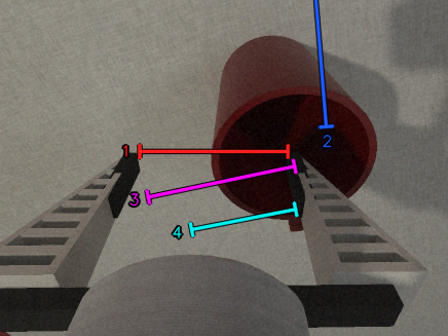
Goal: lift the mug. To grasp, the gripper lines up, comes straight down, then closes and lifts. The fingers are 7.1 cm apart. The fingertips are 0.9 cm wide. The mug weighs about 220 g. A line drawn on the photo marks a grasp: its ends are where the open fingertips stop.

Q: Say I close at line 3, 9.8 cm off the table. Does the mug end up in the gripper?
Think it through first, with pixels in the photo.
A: Open fingertips: [148, 197] and [294, 166]
Way in: clear.
Between the pads: nothing. They close 0.3 cm short of it.
Answer: No.
